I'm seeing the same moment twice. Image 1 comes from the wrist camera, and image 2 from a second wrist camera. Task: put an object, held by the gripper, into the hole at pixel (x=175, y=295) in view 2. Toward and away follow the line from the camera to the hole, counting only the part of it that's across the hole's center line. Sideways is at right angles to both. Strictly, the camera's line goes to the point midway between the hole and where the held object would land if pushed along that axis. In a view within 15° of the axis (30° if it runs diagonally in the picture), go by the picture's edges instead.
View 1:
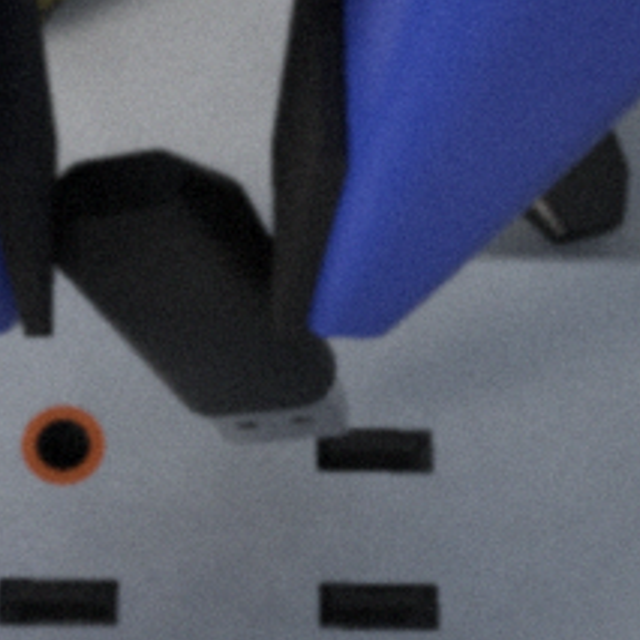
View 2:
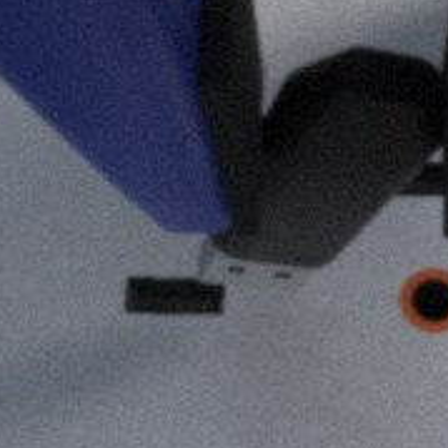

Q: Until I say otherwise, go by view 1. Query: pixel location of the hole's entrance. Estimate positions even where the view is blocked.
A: (374, 450)
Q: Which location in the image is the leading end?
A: (287, 419)
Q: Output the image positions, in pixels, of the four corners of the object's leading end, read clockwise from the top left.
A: (228, 404), (347, 391), (349, 435), (228, 446)
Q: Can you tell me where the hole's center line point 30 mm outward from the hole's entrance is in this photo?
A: (430, 345)
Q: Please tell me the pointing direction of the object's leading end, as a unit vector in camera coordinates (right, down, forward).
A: [0.29, 0.26, 0.92]
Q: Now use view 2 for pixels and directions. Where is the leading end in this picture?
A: (248, 269)
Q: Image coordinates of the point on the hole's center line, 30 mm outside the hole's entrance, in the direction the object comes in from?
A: (128, 198)
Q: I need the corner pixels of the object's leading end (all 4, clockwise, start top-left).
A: (198, 245), (297, 257), (297, 293), (196, 282)
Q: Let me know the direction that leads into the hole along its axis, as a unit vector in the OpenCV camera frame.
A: [-0.03, 0.25, 0.97]
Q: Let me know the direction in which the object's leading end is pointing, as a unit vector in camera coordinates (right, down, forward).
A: [-0.35, 0.23, 0.91]
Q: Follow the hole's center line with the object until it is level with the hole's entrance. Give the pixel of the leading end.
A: (255, 296)
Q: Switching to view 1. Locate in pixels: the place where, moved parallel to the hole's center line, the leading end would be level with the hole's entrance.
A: (279, 449)
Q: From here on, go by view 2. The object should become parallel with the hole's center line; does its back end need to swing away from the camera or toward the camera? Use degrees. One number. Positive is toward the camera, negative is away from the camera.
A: -8
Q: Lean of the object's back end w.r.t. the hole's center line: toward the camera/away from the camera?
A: toward
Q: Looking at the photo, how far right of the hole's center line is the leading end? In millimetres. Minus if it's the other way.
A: 9.4
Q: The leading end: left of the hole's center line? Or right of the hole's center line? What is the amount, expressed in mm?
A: right, 9.4 mm
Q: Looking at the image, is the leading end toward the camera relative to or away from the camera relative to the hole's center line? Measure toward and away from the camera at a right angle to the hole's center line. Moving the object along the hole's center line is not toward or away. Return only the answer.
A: toward
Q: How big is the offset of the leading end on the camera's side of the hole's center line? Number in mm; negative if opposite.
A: 3.6
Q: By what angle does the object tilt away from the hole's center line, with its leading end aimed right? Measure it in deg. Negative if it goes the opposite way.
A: -17
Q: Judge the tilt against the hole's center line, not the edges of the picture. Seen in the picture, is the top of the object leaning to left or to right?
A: right
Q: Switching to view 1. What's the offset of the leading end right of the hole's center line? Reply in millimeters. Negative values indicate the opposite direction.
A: -9.3
